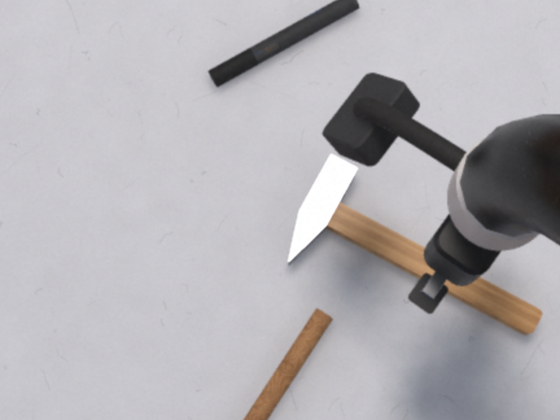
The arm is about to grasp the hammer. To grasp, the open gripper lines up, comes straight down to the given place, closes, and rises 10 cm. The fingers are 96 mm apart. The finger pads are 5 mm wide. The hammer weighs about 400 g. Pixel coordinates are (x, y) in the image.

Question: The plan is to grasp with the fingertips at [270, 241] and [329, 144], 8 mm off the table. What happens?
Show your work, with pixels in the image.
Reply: Way in: clear.
Between the pads: nothing. They close 5 mm to the side of it.
Answer: The fingers miss it, and close on air.
